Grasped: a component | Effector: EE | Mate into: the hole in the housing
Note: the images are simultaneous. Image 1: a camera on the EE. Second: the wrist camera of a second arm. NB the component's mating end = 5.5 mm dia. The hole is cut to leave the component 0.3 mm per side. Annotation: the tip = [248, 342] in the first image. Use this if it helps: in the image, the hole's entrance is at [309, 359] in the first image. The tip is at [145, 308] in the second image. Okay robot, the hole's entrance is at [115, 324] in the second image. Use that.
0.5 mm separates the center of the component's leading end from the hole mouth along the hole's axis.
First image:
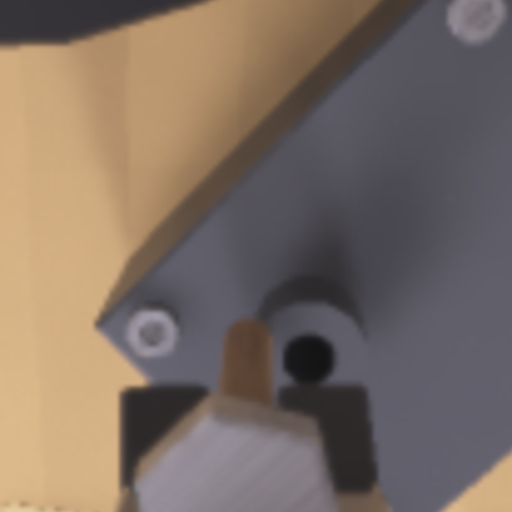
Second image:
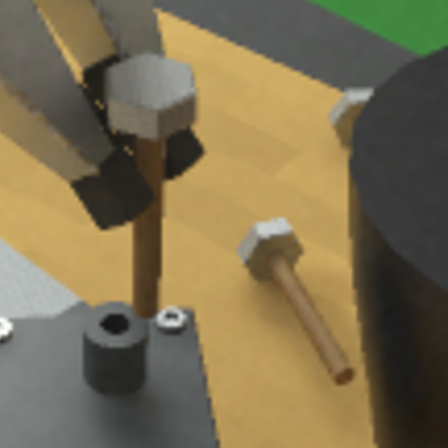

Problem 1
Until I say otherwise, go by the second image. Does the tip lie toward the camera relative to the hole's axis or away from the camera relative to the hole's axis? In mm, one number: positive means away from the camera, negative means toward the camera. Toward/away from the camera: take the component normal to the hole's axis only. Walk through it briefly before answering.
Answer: The second image: tip at [145, 308], hole at [115, 324]
The first image: tip at [248, 342], hole at [309, 359]
Let g be the gap along the axis, d the offset away from the second image's camera, and s the offset to the right in the second image
s ≈ 5.9 mm
In the second image it looks 3.1 mm out along the axis: 0.74 g + 0.67 d - 0.01 s = 3.1
In the first image it looks -6.7 mm across the axis (right is positive): -0.82 d - 0.57 s = -6.7
Solving: g = 0.6 mm, d = 4.1 mm
=> +4.1
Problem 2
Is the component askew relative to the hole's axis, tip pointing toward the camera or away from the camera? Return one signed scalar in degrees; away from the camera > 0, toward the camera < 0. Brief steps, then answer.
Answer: If it were straight, the component would be seen about 49° from end-on
It's seen about 48° from end-on
Its back end leans 49 - 48 = 1° toward the camera, so its tip points away from the camera
=> +1
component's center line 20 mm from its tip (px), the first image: [245, 396]
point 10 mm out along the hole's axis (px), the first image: [310, 386]
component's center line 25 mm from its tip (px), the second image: [148, 204]
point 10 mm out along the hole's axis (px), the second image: [116, 283]
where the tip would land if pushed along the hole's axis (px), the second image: [145, 310]
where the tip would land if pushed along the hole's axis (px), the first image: [248, 340]
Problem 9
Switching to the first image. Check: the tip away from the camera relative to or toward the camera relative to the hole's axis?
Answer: toward
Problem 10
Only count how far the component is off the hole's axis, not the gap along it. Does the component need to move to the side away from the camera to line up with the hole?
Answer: Yes
